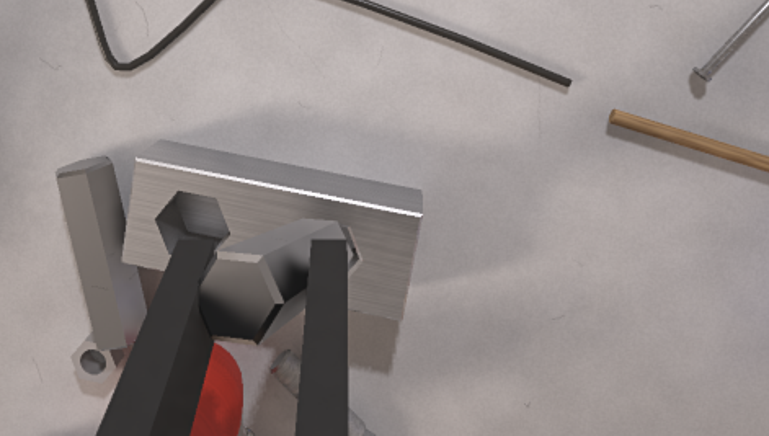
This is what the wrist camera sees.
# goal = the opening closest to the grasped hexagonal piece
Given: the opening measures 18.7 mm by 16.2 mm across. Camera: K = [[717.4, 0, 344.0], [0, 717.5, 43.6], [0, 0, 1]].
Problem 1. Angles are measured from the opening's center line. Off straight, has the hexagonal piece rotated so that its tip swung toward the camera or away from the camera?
Away from the camera
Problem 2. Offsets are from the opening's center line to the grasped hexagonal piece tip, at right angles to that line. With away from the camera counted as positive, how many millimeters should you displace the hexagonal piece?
5.6 mm
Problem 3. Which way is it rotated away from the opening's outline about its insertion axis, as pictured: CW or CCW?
CCW
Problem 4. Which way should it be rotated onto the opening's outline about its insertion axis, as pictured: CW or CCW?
CW
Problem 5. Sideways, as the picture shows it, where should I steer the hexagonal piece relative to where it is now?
Further right
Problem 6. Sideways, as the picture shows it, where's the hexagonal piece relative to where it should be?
Too far left
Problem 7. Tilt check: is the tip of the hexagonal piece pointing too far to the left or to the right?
right
